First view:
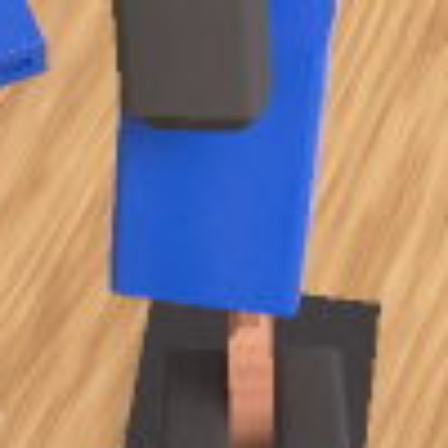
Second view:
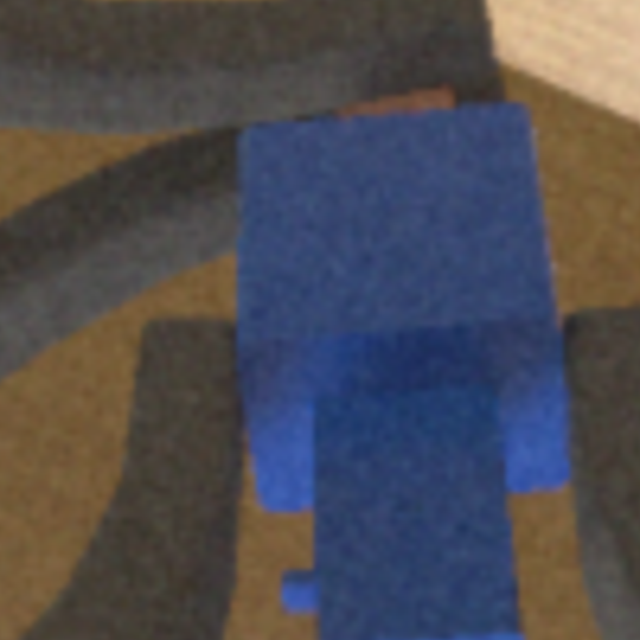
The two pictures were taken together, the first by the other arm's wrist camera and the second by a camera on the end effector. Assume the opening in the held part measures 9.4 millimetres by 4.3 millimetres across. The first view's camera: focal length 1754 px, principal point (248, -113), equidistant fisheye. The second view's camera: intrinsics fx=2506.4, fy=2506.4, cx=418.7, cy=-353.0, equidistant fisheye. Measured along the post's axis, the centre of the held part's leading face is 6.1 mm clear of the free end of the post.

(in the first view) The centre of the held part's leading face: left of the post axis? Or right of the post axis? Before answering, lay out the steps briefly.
Leading end at (216, 244), post at (249, 305)
Gap along the axis ≈ 6.1 mm
Pushed straight on, it lands at (218, 306)
Its miss has a component of 30.8 px left
Scale that way ≈ 11.9 px/mm
Offset = 30.8 / 11.9 = 2.6 mm
=> Left

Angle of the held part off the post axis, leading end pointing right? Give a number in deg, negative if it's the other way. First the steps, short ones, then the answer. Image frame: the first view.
Leading end at (216, 244)
10 mm back along its center line: (226, 137)
If it were straight, that would be at (213, 137)
The difference has a component of 12.6 px right
At about 12.5 px/mm, that's 12.6 / 12.5 = 1.0 mm
Its tail end leans asin(1.0 / 10) = 6° that way, so its leading end points left
=> -6

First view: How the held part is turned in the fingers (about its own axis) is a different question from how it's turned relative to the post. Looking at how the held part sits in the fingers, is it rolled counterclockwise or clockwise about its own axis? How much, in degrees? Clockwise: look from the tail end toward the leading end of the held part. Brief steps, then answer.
Across its leading end, its midline runs from (127, 233) to (306, 256)
Square in the fingers, that would run from (128, 230) to (305, 258)
So it's rolled about 3° counterclockwise
=> 3 degrees counterclockwise

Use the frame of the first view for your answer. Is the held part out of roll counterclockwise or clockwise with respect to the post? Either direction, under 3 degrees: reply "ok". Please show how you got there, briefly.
Across its leading end, its midline runs from (127, 233) to (306, 256)
Matched to the post, that would run from (126, 238) to (306, 250)
So it's rolled about 7° clockwise
=> Clockwise

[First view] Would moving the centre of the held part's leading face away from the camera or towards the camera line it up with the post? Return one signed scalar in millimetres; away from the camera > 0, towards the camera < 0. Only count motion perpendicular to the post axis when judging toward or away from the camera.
0.0

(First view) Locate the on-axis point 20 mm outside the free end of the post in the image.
(244, 92)

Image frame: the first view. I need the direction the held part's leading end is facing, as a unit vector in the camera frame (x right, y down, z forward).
[-0.08, 0.94, 0.32]

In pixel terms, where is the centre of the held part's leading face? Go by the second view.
(393, 196)

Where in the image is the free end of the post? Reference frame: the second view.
(399, 182)

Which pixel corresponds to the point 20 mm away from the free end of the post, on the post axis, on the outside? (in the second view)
(405, 338)

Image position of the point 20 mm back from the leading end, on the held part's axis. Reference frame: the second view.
(404, 384)

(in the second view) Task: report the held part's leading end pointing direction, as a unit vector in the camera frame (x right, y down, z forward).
[-0.05, -0.42, 0.91]

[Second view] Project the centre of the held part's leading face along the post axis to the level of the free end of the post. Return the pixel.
(391, 152)

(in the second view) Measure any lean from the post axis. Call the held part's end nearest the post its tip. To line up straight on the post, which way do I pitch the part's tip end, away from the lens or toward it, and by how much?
Away from the lens, 6°
